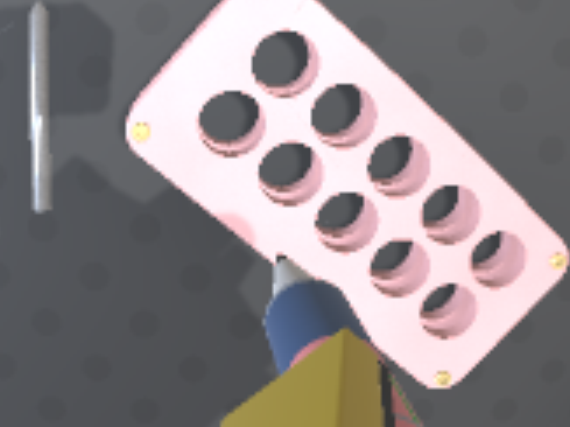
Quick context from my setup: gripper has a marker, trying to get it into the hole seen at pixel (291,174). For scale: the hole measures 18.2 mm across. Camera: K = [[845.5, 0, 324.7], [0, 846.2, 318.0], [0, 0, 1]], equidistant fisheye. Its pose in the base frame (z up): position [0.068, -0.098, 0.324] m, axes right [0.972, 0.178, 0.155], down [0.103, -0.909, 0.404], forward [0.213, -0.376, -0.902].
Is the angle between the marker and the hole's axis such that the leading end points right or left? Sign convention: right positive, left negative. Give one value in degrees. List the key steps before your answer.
Leading end at [279, 256]
30 mm back along its center line: [301, 303]
If it were straight, that would be at [296, 308]
The difference has a component of 6.3 px right
At about 5.17 px/mm, that's 6.3 / 5.17 = 1.2 mm
Its tail end leans asin(1.2 / 30) = 2° that way, so its leading end points left
Final answer: -2

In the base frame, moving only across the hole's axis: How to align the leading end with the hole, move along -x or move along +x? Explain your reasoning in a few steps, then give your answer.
Move right ≈ 9.9 mm, along [0.87, 0.50, 0.00]
Move to the far side ≈ -4.5 mm, along [0.50, -0.87, 0.00]
x: 9.9 × 0.87 + -4.5 × 0.5 = 6.4 mm
Final answer: +x

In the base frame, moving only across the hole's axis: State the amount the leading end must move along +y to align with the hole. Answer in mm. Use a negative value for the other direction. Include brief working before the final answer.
Move right ≈ 9.9 mm, along [0.87, 0.50, 0.00]
Move to the far side ≈ -4.5 mm, along [0.50, -0.87, 0.00]
y: 9.9 × 0.5 + -4.5 × -0.87 = 8.9 mm
Final answer: 8.9

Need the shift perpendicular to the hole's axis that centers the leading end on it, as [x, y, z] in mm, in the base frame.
[6.3, 8.9, 0.0]

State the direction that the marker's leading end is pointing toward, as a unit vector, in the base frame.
[-0.03, -0.04, -1.00]

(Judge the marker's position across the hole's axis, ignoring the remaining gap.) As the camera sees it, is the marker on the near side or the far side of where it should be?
the far side

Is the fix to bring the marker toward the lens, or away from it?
Toward the lens, 4.5 mm.
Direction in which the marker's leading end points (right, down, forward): [-0.19, -0.37, 0.91]
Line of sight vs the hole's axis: 16°

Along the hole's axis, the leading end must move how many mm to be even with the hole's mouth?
Can't tell exactly from this far: roughly 30 to 54 mm. A closer look would help.
